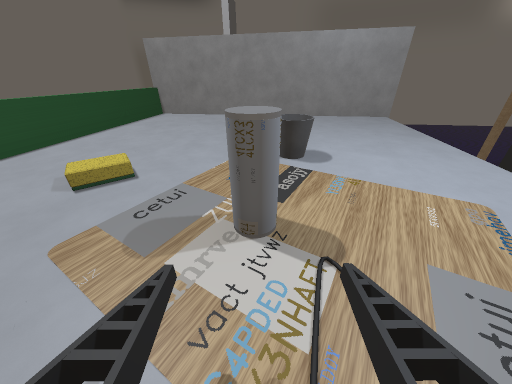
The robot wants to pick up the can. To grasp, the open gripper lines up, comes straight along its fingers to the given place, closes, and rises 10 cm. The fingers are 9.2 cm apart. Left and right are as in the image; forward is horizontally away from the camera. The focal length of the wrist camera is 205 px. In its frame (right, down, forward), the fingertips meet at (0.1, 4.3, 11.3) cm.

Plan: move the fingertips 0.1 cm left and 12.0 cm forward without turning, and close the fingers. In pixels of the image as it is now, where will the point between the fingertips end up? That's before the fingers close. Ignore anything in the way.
(256, 177)

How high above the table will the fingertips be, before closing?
6.7 cm

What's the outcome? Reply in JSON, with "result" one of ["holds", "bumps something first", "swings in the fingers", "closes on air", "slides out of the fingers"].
{"result": "holds"}

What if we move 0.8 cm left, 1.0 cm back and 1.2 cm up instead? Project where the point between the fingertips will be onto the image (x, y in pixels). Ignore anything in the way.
(241, 270)

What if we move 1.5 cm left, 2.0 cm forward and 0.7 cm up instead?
(234, 236)

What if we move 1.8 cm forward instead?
(257, 246)

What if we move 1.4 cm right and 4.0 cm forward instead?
(276, 224)
